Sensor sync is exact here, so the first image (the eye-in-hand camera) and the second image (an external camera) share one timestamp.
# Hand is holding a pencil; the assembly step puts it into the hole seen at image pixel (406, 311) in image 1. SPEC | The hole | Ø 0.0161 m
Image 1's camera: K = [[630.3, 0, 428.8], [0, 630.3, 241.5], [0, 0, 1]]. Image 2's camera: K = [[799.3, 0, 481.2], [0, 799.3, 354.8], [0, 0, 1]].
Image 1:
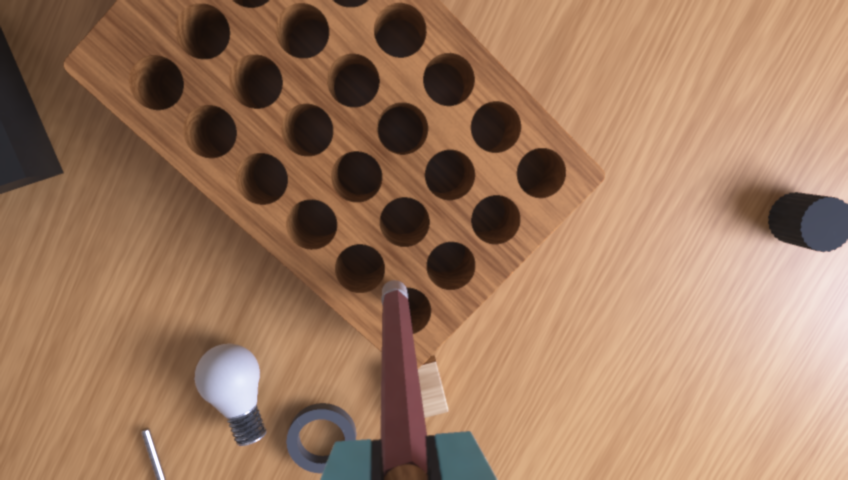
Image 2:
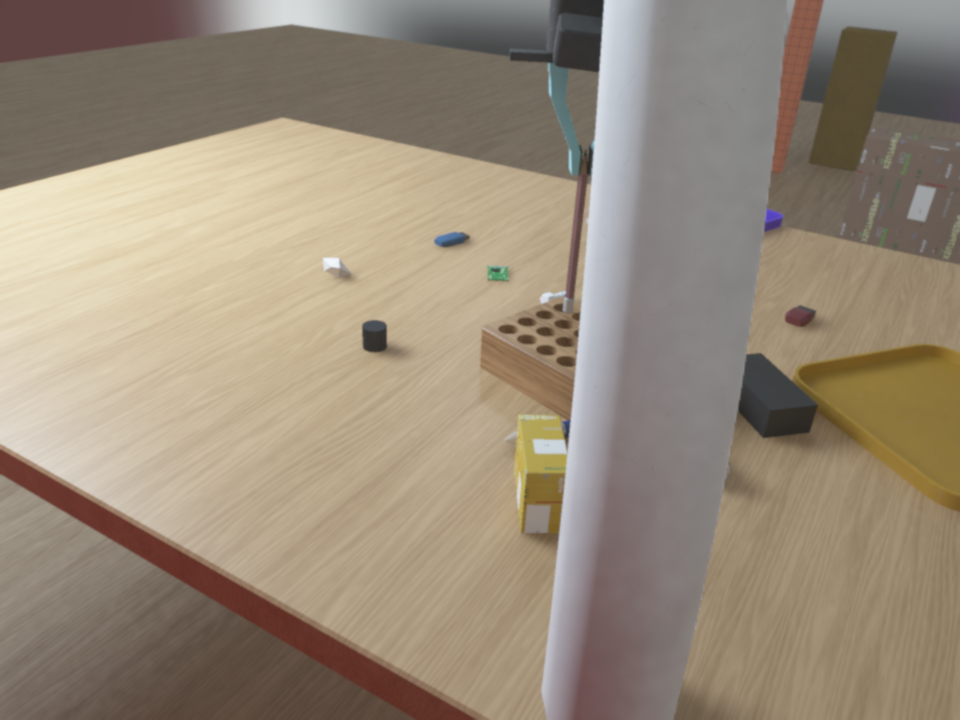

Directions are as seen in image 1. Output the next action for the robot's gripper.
Move the pencil 4.0 mm right and 6.7 mm down in the image. Then guide it straight in.
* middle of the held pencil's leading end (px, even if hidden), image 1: (394, 291)
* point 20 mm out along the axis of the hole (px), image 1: (409, 329)
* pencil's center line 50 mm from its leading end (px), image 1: (397, 341)
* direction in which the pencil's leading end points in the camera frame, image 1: [-0.07, -0.16, 0.98]
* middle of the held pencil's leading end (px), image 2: (567, 311)
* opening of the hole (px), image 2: (562, 307)
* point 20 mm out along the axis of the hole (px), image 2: (565, 285)
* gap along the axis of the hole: 0.1 mm
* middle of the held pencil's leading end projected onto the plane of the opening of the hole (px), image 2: (567, 311)
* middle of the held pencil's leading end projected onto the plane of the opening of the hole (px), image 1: (394, 291)
